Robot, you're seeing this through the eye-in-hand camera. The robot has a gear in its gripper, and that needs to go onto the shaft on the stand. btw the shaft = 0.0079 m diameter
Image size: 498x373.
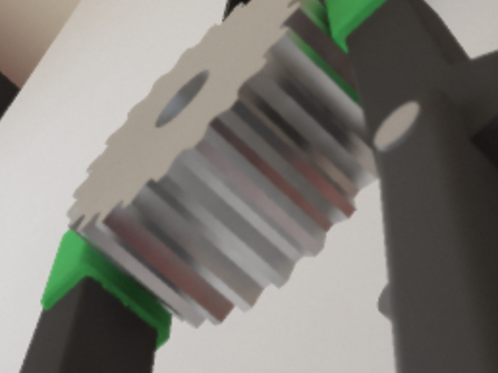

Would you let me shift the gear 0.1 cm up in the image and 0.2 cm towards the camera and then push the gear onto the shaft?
Not yet. That move goes the wrong way. Move the gear 0.1 cm up in the image and 0.2 cm away from the camera. Then slide it straight on.
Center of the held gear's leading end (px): (287, 194)
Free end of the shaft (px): (399, 289)
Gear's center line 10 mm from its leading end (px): (231, 143)
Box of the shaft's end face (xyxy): [377, 265, 421, 313]
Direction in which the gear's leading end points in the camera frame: [0.68, 0.67, 0.29]
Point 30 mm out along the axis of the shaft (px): (239, 143)
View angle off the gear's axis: 70.3 deg
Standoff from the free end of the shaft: 2.1 cm
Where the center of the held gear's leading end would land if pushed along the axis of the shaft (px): (400, 297)
